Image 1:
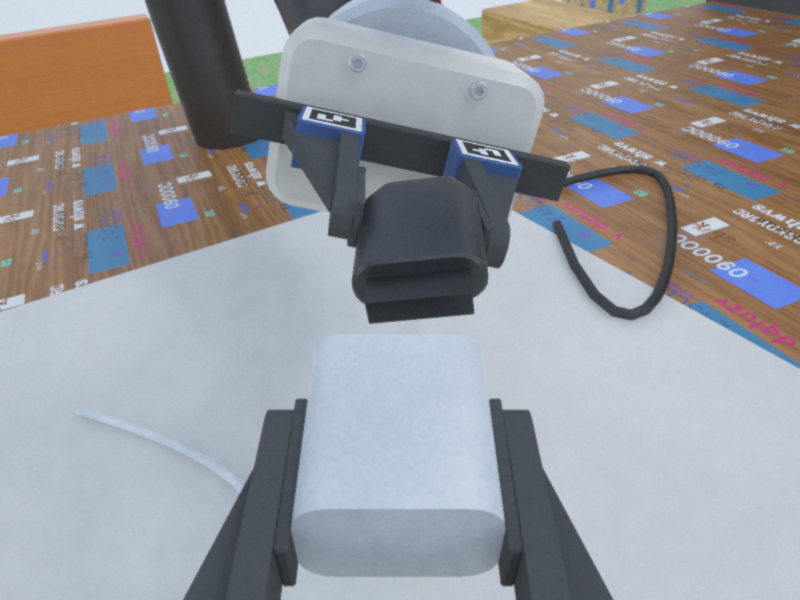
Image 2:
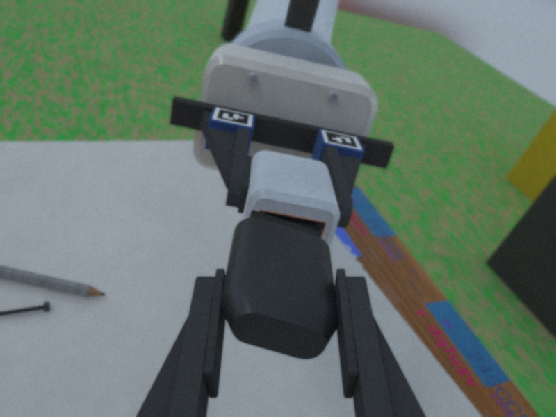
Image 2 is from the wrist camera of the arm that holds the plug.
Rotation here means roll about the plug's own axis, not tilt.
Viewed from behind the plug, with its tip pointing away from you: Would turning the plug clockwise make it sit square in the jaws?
no

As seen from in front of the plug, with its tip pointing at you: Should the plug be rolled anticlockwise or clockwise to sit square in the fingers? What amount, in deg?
clockwise, 21°

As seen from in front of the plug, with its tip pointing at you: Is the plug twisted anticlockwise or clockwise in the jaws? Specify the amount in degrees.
anticlockwise, 21°

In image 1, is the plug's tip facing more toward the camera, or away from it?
toward

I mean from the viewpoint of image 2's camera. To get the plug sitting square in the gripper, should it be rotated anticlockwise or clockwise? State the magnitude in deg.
anticlockwise, 21°

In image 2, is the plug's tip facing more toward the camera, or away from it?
away
